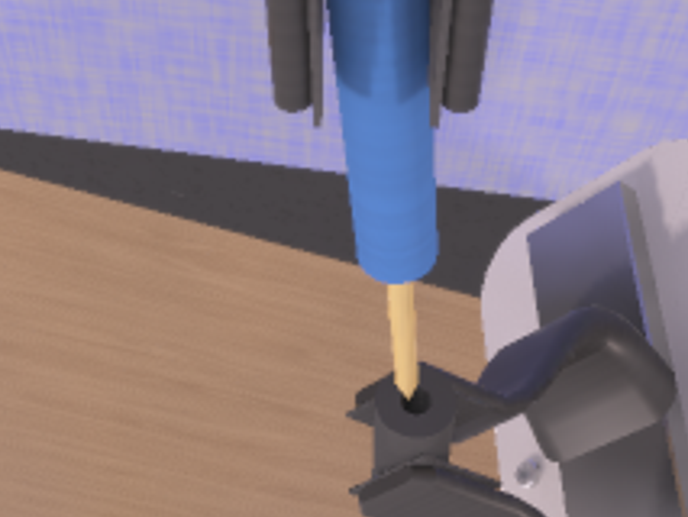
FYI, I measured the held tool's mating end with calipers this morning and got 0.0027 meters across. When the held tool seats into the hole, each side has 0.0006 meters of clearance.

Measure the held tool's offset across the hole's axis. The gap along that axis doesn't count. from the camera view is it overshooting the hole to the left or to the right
to the left

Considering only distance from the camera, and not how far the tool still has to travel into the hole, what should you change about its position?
Move it farther from the camera

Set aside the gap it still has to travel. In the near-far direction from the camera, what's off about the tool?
It's too near the camera.

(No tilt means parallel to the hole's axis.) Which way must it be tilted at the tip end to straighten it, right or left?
left

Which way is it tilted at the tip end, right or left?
right

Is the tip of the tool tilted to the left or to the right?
The tip is tilted to the right.
